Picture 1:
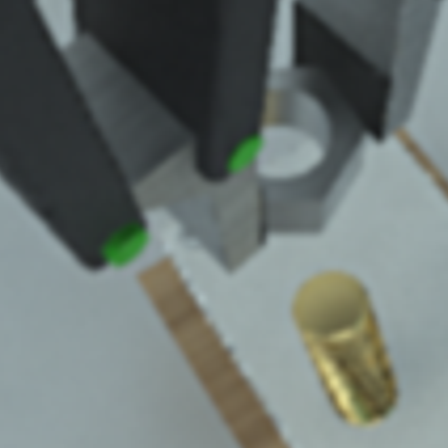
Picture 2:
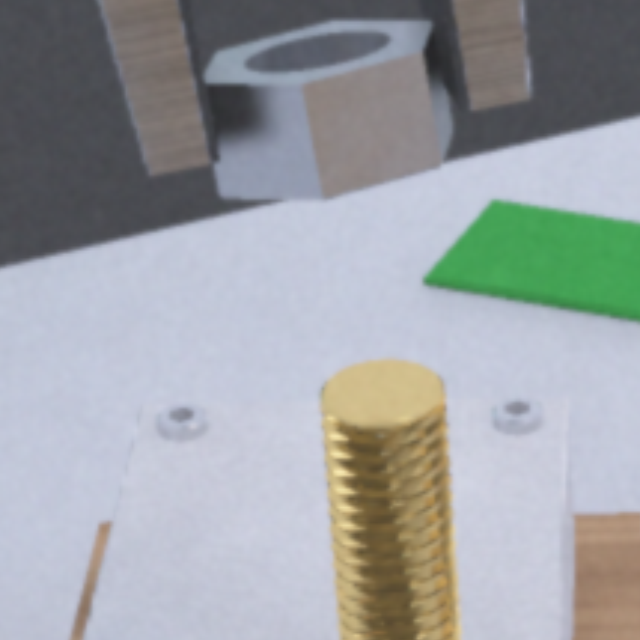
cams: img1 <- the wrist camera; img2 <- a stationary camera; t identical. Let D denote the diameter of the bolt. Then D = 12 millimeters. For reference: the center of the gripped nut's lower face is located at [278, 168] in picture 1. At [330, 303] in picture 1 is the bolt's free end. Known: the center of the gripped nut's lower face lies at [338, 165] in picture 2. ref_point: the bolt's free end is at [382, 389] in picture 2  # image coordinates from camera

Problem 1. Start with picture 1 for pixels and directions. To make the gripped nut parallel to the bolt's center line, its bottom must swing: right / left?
Right
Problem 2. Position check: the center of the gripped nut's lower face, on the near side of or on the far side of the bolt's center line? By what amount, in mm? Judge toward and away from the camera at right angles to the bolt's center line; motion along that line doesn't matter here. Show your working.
Picture 1: bottom at [278, 168], bolt at [330, 303]
Picture 2: bottom at [338, 165], bolt at [382, 389]
Let g be the gap along the axis, d the offset away from picture 1's camera, and s the offset to the right in picture 1
s ≈ 0.0 mm
In picture 1 it looks 19.2 mm out along the axis: 0.48 g + 0.88 d = 19.2
In picture 2 it looks 19.5 mm out along the axis: 0.86 g - 0.49 d + 0.17 s = 19.5
Solving: g = 26.8 mm, d = 7.2 mm
Answer: 7.2 mm to the far side
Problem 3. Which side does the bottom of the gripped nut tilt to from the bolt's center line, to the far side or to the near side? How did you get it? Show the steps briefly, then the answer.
Bottom at [278, 168]
10 mm back along its center line: [279, 132]
If it were straight, that would be at [262, 126]
The difference has a component of 10.6 px to the near side
At about 6.32 px/mm, that's 10.6 / 6.32 = 1.7 mm
Its top leans asin(1.7 / 10) = 10° that way, so its bottom points to the far side
Answer: Far side
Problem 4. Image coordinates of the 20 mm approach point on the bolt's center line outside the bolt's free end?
[304, 236]
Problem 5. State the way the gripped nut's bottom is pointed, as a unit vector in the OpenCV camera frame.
[-0.03, 0.49, 0.87]
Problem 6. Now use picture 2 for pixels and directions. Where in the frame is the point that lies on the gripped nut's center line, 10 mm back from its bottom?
[318, 53]
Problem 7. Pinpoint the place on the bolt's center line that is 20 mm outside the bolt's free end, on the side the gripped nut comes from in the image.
[368, 196]
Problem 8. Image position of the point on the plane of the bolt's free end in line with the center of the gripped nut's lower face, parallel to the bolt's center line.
[359, 429]
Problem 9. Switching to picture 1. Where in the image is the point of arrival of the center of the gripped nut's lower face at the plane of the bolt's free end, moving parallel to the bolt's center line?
[315, 264]
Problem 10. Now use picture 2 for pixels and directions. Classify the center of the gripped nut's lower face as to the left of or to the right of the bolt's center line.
Left
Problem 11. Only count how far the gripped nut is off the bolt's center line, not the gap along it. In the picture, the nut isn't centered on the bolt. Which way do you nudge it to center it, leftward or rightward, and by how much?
Rightward, 2.3 mm
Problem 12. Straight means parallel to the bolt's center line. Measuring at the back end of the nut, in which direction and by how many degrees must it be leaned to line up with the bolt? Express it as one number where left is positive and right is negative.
-6°
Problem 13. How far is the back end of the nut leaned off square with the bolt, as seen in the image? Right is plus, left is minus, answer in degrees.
-6°
